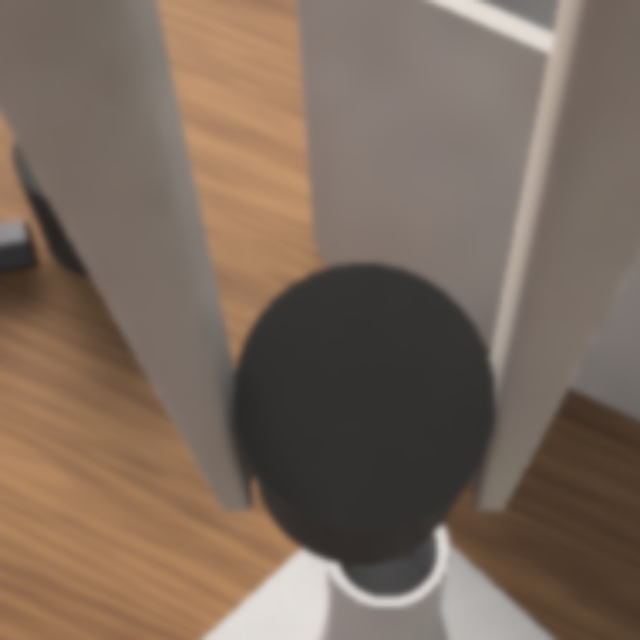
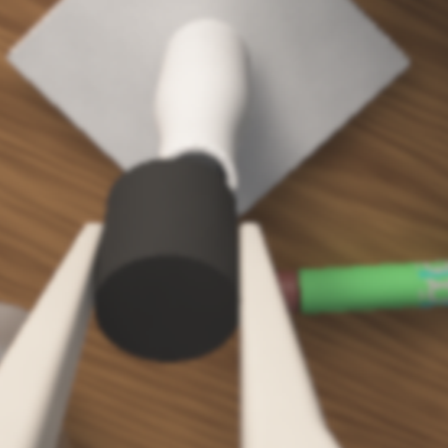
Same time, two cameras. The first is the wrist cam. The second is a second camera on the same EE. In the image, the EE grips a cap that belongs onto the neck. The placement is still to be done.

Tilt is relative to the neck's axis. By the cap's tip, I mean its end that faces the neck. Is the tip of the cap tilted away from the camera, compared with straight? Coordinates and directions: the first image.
Yes
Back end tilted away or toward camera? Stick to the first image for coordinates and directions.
toward
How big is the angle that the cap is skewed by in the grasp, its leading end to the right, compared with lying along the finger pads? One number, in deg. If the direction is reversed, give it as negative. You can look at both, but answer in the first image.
-2
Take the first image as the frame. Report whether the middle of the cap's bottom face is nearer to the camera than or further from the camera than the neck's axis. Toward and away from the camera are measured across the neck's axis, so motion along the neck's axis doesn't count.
further
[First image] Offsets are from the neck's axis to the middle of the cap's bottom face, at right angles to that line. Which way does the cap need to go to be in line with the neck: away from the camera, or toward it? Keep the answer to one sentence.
It needs to go toward the camera.
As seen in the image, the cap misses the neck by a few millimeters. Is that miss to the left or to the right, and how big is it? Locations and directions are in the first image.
To the left, 2.5 mm
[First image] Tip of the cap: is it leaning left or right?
Left.
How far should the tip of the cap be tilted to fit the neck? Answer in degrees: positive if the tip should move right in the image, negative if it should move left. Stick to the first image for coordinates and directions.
+2°
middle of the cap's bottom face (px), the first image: [358, 461]
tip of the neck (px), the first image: [387, 550]
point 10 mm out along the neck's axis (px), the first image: [389, 498]
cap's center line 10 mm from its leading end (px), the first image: [362, 428]
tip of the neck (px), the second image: [195, 182]
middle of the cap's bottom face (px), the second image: [171, 208]
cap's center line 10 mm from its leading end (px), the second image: [169, 264]
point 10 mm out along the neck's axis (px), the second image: [192, 212]
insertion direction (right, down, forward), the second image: [0.02, -0.27, 0.96]
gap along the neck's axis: 12.9 mm
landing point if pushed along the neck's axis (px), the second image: [177, 170]
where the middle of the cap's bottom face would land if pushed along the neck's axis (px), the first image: [359, 532]
